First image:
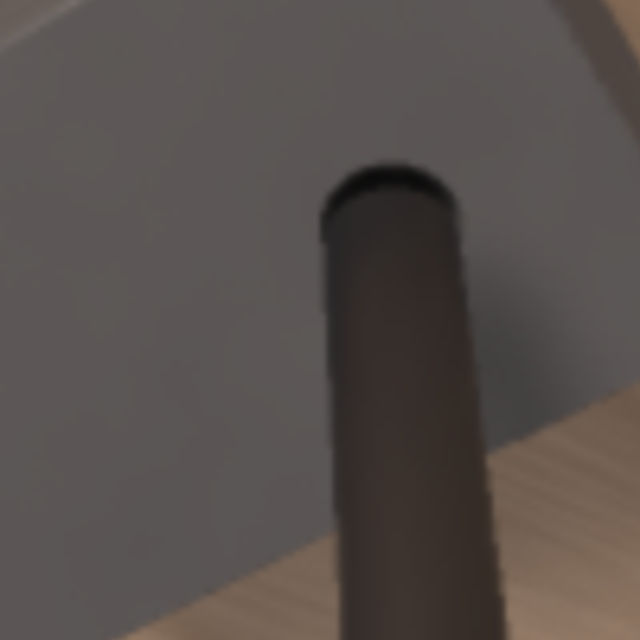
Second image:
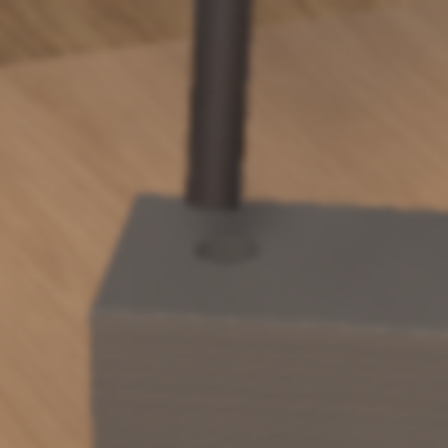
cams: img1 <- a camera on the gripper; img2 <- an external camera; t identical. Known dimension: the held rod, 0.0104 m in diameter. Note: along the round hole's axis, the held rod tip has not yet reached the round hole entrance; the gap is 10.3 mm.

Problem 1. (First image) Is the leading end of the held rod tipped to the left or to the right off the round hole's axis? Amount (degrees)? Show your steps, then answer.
Leading end at (391, 246)
30 mm back along its center line: (415, 525)
If it were straight, that would be at (396, 475)
The difference has a component of 18.0 px to the right
At about 15.48 px/mm, that's 18.0 / 15.48 = 1.2 mm
Its rear end leans asin(1.2 / 30) = 2° that way, so its leading end points to the left
So: 2° left
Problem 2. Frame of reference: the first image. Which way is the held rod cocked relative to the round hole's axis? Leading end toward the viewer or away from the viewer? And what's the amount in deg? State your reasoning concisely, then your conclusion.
If it were straight, the held rod would be seen about 29° from end-on
It's seen about 37° from end-on
Its rear end leans 37 - 29 = 8° away from the viewer, so its leading end points toward the viewer
So: 8° toward
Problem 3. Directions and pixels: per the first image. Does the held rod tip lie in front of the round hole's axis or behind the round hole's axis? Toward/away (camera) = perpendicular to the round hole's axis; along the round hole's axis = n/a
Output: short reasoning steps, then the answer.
The first image: leading end at (391, 246), round hole at (391, 228)
The second image: leading end at (213, 203), round hole at (227, 250)
Let g be the gap along the axis, d the offset away from the first image's camera, and s the offset to the right in the first image
s ≈ -0.1 mm
In the first image it looks 1.3 mm out along the axis: 0.48 g + 0.88 d = 1.3
In the second image it looks 8.1 mm out along the axis: 0.91 g + 0.32 d + 0.25 s = 8.1
Solving: g = 10.4 mm, d = -4.2 mm
So: In front
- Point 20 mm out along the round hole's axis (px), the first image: (394, 361)
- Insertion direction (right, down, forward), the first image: [-0.03, -0.61, 0.79]
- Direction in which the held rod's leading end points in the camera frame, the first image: [-0.07, -0.72, 0.69]
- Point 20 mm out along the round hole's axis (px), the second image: (227, 143)
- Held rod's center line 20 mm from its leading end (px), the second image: (219, 89)
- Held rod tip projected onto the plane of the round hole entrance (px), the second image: (213, 257)
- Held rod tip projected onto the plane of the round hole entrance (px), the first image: (389, 182)
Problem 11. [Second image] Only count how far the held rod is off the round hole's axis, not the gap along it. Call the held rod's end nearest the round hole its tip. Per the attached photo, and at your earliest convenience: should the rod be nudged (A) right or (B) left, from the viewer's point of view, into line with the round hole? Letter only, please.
A
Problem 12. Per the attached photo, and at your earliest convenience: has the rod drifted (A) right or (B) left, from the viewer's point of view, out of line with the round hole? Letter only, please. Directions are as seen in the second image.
B
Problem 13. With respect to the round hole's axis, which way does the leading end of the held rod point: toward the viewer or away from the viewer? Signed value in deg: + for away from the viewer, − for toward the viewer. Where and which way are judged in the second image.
-8
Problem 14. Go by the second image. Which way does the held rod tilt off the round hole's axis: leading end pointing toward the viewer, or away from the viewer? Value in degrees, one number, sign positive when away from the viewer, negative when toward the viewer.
-8
